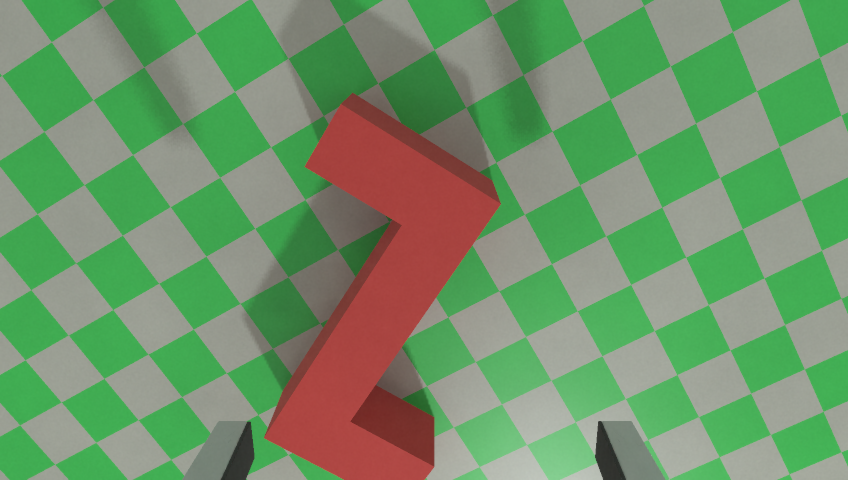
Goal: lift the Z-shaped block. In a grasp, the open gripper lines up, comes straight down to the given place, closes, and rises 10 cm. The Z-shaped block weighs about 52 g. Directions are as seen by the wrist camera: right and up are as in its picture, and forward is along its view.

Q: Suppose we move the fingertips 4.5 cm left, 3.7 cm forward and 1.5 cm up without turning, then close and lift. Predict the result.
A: A finger hits the Z-shaped block on the way in.

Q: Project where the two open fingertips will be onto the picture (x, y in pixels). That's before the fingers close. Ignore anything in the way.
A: (126, 344) and (398, 343)

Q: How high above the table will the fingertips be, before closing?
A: 1.3 cm
